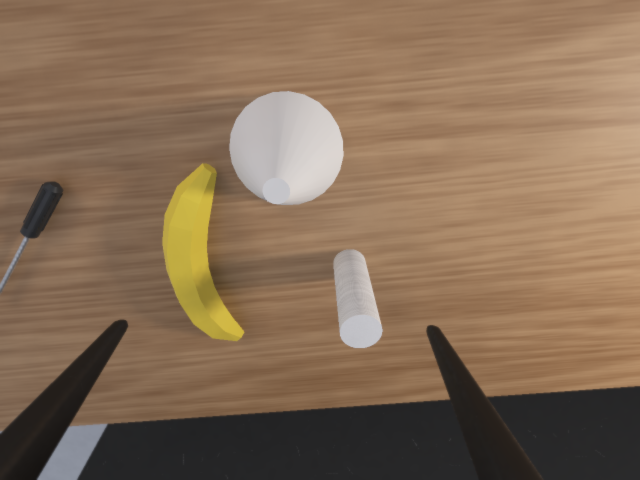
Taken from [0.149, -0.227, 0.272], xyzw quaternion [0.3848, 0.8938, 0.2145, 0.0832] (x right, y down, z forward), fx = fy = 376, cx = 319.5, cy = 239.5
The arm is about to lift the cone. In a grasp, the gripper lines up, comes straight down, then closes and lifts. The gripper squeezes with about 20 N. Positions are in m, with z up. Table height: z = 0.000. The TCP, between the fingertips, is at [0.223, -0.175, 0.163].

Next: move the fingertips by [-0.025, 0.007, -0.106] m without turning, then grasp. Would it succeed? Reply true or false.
false

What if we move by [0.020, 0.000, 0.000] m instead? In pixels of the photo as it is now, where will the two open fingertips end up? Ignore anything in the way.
[99, 355] and [385, 359]

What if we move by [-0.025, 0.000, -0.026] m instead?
[188, 246] and [456, 252]
